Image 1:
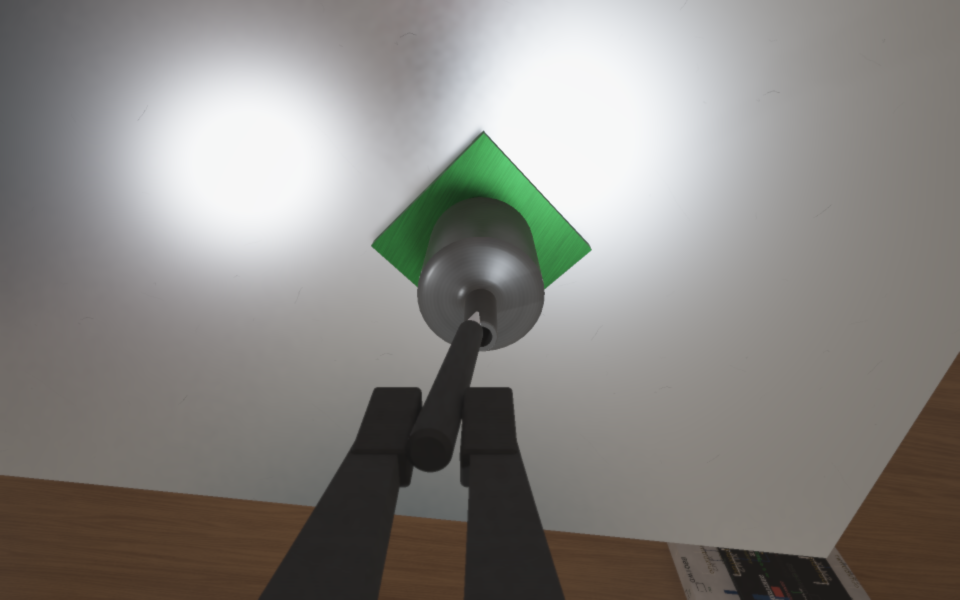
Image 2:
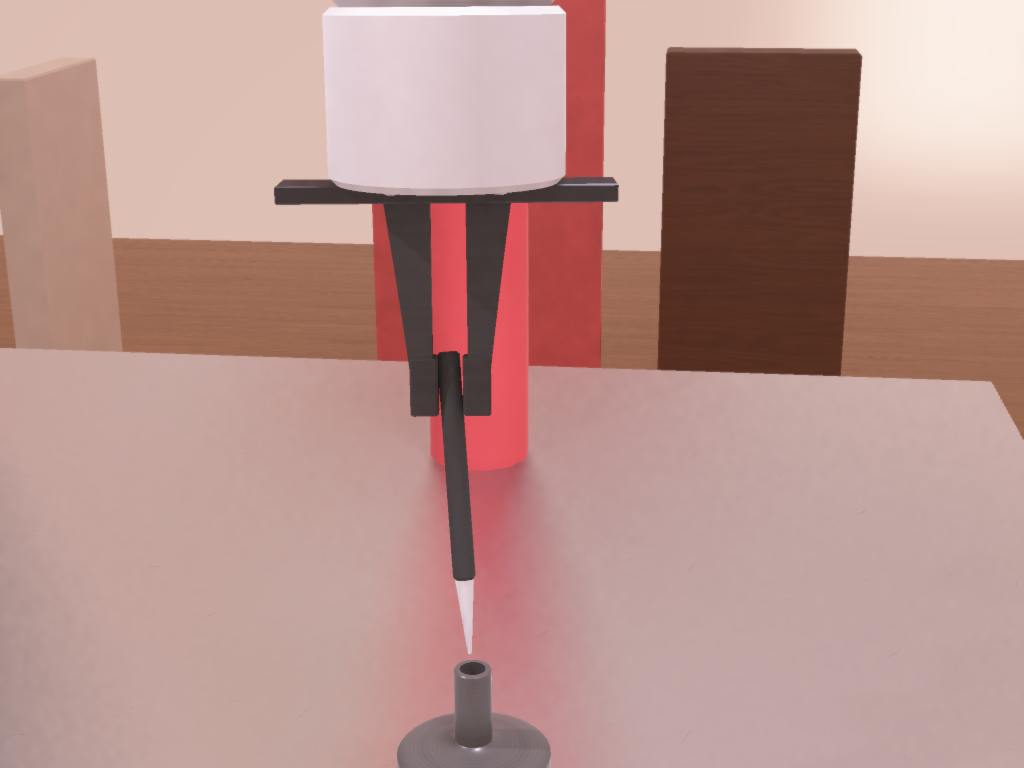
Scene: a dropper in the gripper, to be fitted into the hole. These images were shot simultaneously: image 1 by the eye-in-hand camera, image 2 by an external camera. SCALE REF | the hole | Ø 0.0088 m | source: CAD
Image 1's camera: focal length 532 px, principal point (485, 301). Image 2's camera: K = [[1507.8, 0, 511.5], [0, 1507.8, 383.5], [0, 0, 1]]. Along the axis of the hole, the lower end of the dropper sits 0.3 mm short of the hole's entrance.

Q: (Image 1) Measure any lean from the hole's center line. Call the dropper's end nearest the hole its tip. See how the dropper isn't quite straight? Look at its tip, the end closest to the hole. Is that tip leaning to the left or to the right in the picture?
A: Right
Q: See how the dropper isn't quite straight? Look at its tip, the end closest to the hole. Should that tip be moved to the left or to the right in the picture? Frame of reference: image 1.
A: Left
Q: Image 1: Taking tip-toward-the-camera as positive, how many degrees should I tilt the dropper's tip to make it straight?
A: 16 degrees
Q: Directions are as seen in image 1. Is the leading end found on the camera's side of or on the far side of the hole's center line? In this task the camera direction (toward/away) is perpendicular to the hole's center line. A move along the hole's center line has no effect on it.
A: Camera's side
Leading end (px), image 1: (477, 313)
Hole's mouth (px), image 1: (480, 336)
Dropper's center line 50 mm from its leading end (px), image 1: (462, 354)
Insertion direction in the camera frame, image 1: [0.00, -0.45, 0.89]
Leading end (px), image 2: (469, 653)
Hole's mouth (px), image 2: (472, 668)
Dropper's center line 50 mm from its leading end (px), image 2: (459, 509)
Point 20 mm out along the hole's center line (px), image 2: (471, 615)
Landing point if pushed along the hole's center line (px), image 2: (469, 654)
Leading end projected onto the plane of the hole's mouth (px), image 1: (477, 313)
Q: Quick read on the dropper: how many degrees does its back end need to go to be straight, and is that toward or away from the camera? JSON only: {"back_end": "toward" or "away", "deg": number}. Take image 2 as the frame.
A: {"back_end": "toward", "deg": 16}
